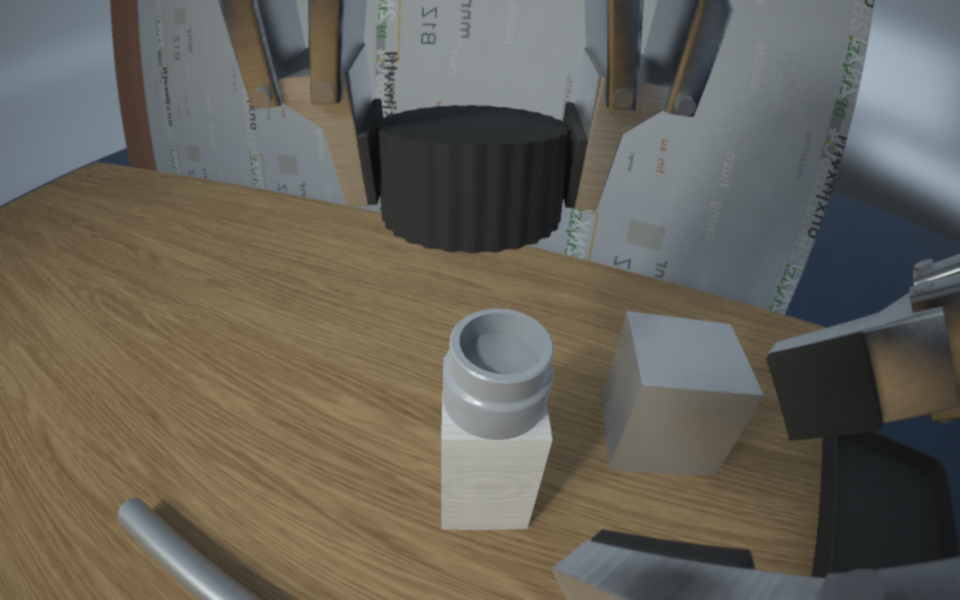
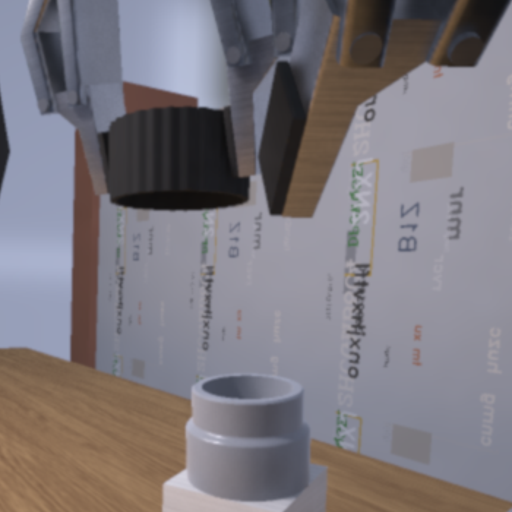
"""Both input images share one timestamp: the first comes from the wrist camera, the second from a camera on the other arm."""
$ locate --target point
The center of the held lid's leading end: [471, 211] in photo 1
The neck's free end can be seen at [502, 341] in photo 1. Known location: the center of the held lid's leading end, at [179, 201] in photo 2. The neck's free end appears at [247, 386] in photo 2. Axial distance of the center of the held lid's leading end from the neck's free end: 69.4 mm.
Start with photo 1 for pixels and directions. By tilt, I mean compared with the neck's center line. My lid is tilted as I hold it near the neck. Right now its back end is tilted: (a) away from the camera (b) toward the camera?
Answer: a

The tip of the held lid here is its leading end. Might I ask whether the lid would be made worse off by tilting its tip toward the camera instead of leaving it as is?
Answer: Yes
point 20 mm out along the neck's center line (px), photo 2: [247, 334]
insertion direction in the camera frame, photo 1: [-0.06, 0.77, 0.64]

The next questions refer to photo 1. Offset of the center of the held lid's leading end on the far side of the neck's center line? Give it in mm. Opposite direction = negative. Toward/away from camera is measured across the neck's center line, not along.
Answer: -21.6

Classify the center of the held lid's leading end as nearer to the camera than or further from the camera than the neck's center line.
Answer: nearer

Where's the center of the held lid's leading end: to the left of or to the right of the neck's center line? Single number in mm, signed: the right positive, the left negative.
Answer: -14.1

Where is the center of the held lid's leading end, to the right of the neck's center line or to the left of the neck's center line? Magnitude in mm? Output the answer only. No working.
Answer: 14.1 mm left
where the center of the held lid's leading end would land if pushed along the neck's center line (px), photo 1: [461, 378]
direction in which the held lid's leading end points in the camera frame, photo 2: [0.00, 1.00, 0.07]
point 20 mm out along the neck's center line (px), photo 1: [507, 303]
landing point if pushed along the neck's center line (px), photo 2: [183, 393]
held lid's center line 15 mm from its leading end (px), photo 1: [472, 159]

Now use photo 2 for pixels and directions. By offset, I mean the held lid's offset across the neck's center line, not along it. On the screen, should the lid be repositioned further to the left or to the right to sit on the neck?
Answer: It should be repositioned further to the right.

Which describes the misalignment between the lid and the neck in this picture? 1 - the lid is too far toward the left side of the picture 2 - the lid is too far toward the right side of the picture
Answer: 1
